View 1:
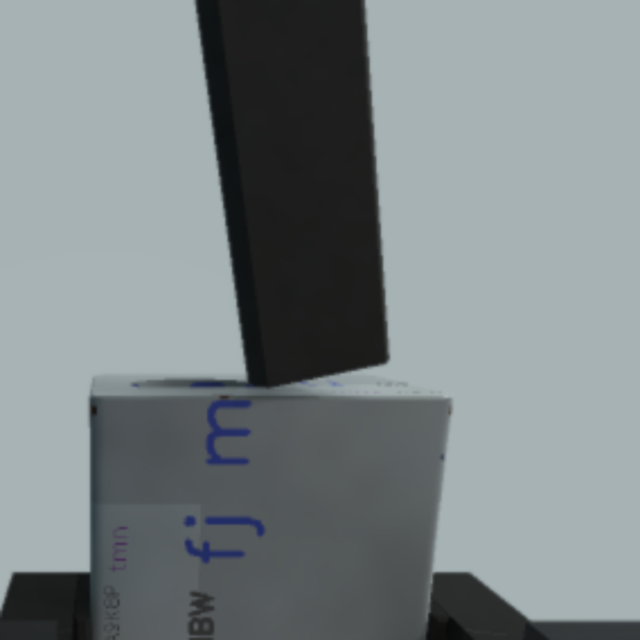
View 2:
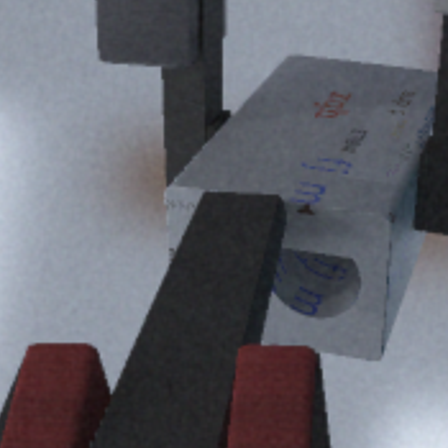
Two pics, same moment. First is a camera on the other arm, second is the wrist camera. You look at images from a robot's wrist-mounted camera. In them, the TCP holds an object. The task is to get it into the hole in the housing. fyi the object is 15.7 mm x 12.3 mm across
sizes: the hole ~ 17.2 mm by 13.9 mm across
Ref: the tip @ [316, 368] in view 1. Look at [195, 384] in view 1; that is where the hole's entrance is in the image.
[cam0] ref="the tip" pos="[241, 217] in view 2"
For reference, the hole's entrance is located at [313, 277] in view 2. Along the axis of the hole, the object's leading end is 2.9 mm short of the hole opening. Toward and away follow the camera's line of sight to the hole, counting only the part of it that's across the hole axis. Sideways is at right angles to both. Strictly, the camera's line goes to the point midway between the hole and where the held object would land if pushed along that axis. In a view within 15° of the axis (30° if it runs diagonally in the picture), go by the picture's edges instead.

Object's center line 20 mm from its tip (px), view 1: [297, 179]
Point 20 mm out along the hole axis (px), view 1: [200, 217]
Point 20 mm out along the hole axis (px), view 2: [281, 340]
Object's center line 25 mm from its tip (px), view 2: [221, 276]
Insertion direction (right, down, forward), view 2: [0.22, -0.59, 0.77]
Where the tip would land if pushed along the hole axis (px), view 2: [246, 209]
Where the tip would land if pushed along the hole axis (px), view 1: [314, 393]
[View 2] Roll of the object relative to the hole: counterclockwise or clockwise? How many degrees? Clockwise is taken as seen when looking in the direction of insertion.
0 degrees
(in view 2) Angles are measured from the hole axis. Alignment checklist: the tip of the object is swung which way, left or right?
left
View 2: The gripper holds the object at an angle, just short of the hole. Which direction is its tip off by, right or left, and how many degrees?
Left, 7 degrees
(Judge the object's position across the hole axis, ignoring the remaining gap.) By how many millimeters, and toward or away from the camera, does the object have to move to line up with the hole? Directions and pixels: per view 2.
5.1 mm away from the camera.
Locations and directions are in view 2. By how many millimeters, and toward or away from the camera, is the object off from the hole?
5.1 mm toward the camera.
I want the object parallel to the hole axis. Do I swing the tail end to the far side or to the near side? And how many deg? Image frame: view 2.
12 degrees to the far side
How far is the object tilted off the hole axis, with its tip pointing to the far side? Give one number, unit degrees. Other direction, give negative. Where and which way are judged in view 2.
+12
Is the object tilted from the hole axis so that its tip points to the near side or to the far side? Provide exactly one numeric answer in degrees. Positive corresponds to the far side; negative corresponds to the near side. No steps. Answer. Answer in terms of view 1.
+10
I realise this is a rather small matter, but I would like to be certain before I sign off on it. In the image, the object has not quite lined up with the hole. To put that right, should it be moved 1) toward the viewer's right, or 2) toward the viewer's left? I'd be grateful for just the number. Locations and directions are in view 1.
2
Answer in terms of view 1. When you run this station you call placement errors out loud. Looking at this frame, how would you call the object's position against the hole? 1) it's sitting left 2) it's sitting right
2
